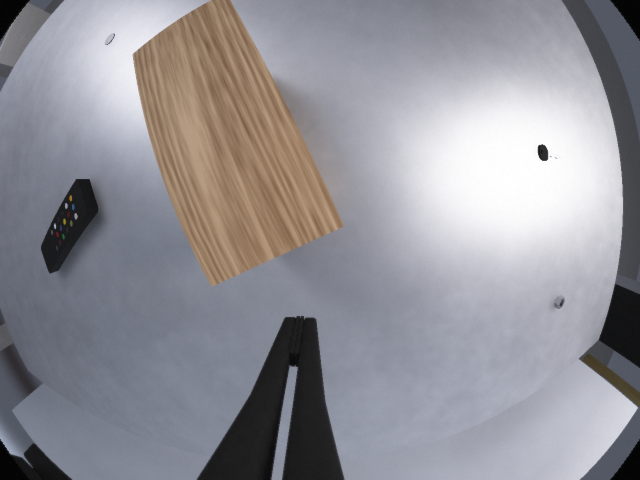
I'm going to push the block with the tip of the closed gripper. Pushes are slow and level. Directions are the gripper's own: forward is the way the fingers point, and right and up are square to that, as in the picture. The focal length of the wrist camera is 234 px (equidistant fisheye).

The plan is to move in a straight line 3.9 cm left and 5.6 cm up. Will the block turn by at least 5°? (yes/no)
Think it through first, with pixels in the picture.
The push goes from (300, 322) to (216, 208).
In the picture, it goes mostly up.
The center of mass is at (241, 135). Projected to the push's height, it's at (222, 121).
The push's line passes left of the center of mass.
Pushing up, left of the center of mass, turns it clockwise.
Answer: yes
